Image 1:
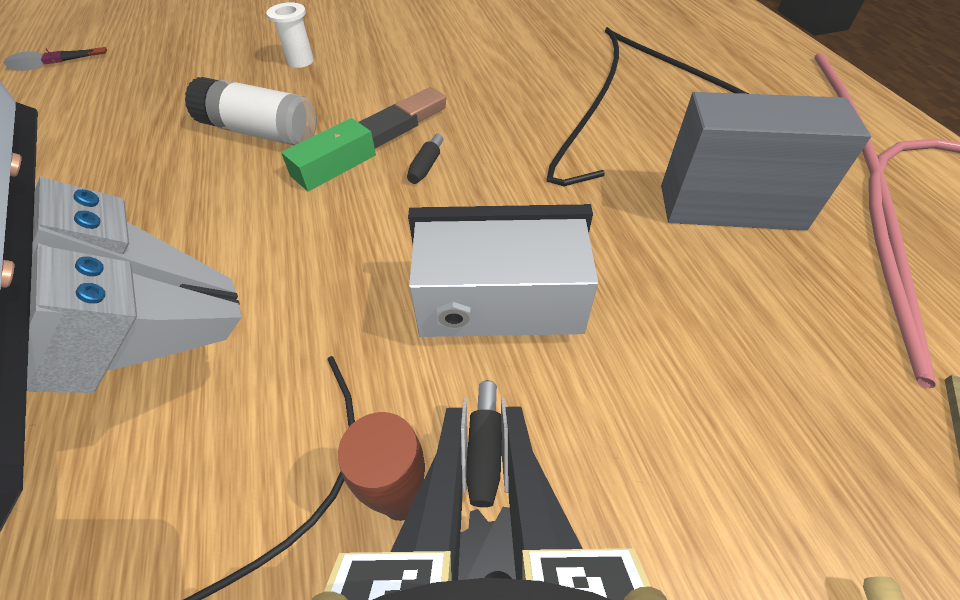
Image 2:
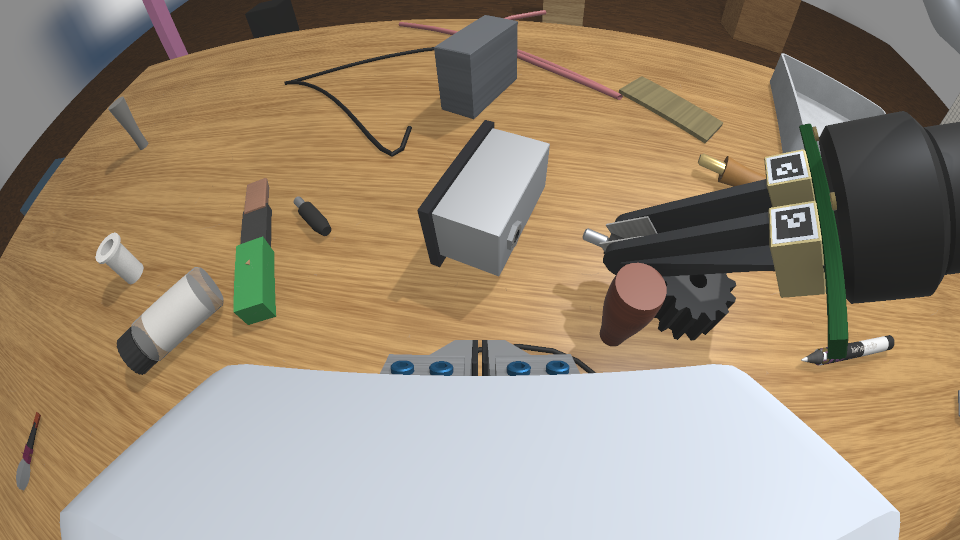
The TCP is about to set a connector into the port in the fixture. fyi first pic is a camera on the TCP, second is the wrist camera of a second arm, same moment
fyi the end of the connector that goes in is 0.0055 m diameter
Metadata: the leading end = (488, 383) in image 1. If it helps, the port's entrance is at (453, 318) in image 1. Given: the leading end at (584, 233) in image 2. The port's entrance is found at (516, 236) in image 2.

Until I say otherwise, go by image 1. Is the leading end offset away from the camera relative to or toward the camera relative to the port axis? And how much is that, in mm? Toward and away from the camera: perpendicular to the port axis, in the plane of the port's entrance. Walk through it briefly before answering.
Image 1: leading end at (488, 383), port at (453, 318)
Image 2: leading end at (584, 233), port at (516, 236)
Let g be the gap along the axis, d the offset away from image 1's camera, and s the offset to the right in image 1
s ≈ 11.1 mm
In image 1 it looks 19.5 mm out along the axis: 0.81 g + 0.59 d - 0.02 s = 19.5
In image 2 it looks -10.9 mm across the axis (down is positive): 0.61 d - 0.79 s = -10.9
Solving: g = 26.9 mm, d = -3.5 mm
Answer: 3.5 mm toward
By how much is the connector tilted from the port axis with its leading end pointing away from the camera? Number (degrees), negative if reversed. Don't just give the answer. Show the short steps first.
Leading end at (488, 383)
30 mm back along its center line: (482, 481)
If it were straight, that would be at (490, 481)
The difference has a component of 0.2 px away from the camera
At about 1.24 px/mm, that's 0.2 / 1.24 = 0.2 mm
Its rear end leans asin(0.2 / 30) = 0° that way
Answer: 0
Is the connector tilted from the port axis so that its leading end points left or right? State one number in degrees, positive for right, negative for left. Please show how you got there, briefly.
Leading end at (488, 383)
30 mm back along its center line: (482, 481)
If it were straight, that would be at (490, 481)
The difference has a component of 7.4 px left
At about 3.68 px/mm, that's 7.4 / 3.68 = 2.0 mm
Its rear end leans asin(2.0 / 30) = 4° that way, so its leading end points right
Answer: 4
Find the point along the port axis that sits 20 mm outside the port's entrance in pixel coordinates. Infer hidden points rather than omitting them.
(452, 369)
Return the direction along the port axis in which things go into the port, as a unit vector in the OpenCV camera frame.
[-0.01, -0.79, 0.62]
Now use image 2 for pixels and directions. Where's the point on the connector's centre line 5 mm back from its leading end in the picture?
(594, 237)
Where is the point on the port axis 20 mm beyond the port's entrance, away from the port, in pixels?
(560, 251)
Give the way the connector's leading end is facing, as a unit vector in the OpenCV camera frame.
[-0.87, -0.39, 0.28]
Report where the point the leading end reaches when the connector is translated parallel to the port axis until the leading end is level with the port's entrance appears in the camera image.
(526, 213)
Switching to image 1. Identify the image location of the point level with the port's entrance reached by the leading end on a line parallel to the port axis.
(486, 312)
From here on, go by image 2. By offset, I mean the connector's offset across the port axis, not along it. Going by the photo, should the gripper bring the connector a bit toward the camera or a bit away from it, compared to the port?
A bit toward the camera, 4.3 mm.
